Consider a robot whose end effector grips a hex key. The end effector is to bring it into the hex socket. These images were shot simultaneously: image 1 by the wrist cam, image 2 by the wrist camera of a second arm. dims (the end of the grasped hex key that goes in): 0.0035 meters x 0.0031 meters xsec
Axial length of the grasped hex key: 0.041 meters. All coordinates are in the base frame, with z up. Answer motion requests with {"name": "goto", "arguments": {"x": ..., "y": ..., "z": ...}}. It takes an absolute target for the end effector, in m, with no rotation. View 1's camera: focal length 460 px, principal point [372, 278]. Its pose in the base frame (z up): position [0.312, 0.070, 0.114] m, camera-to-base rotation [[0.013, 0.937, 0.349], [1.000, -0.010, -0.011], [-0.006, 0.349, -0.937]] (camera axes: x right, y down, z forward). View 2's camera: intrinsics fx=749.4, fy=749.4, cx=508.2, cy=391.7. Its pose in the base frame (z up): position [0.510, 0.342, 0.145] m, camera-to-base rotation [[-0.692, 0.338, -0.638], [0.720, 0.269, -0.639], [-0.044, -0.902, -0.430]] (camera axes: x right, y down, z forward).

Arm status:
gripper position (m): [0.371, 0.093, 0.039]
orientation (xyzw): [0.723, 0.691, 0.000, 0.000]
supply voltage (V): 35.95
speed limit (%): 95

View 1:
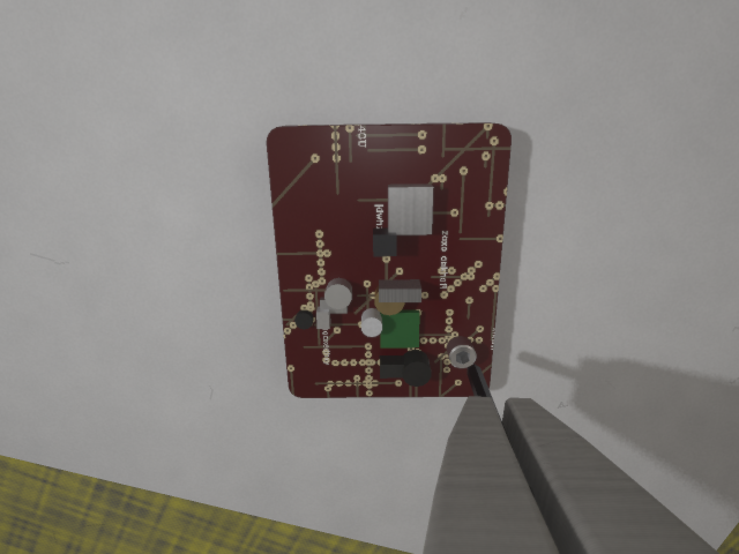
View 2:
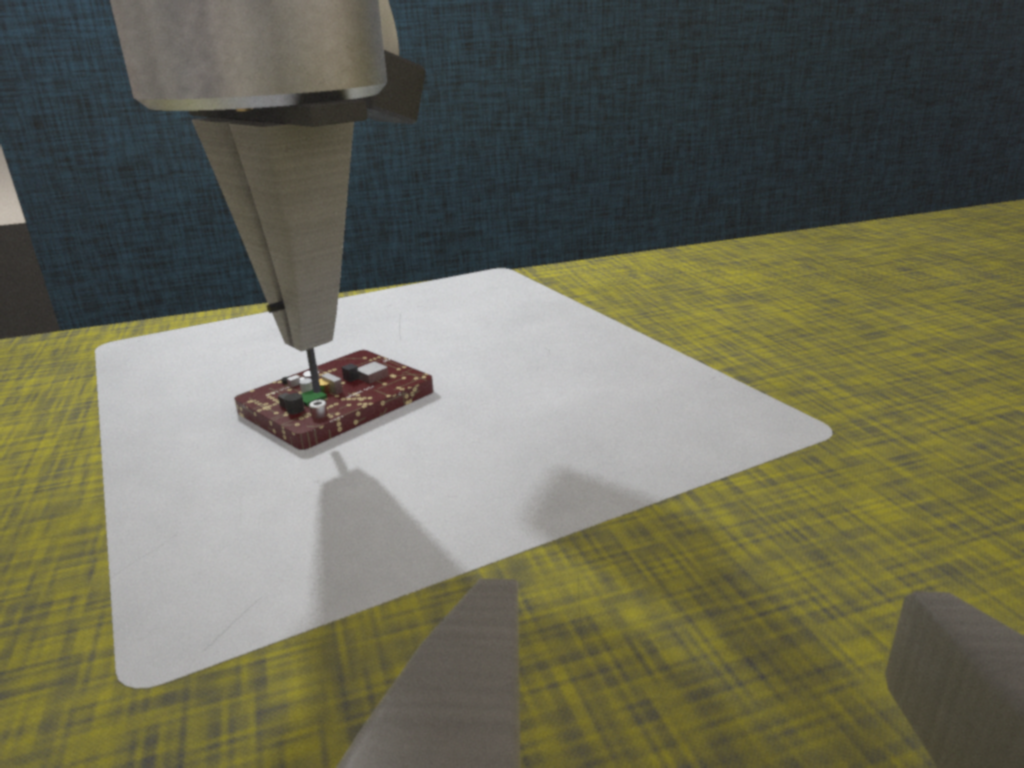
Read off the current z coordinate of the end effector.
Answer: 0.039
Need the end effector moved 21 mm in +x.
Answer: {"name": "goto", "arguments": {"x": 0.392, "y": 0.093, "z": 0.039}}
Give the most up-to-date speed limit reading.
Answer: 95%
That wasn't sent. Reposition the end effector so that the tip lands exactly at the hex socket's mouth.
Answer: {"name": "goto", "arguments": {"x": 0.371, "y": 0.092, "z": 0.033}}
